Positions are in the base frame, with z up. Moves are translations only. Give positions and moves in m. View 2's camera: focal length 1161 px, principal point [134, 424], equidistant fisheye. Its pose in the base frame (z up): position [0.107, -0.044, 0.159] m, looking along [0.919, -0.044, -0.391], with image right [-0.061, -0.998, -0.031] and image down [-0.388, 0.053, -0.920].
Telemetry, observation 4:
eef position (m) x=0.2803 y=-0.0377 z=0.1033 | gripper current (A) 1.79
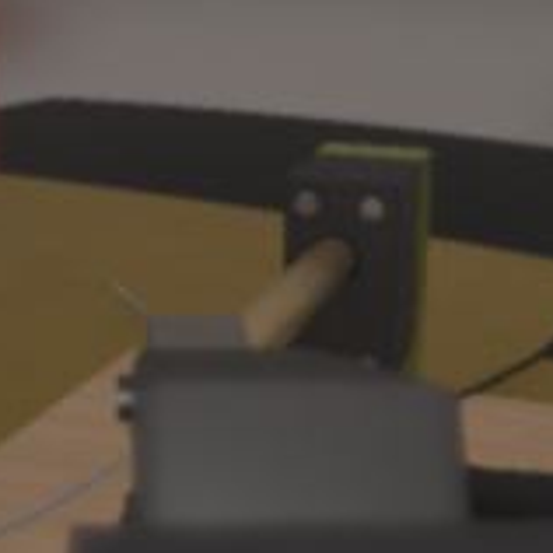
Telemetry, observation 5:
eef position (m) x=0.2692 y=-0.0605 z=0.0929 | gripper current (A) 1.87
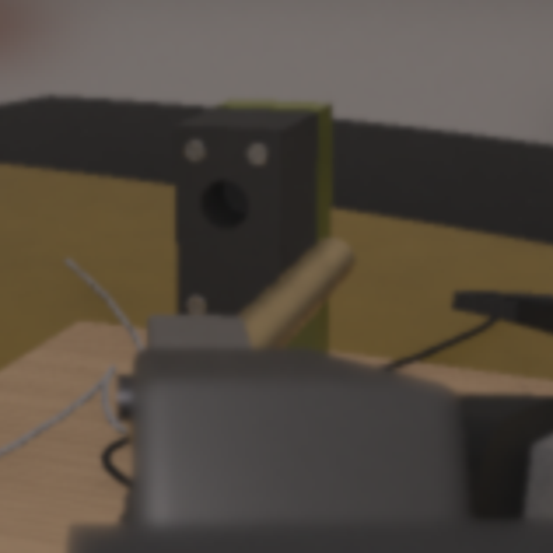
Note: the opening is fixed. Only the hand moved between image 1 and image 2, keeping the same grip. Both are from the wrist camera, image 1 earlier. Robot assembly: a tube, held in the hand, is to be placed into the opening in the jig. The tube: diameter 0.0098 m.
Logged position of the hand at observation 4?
x=0.2803 y=-0.0377 z=0.1033
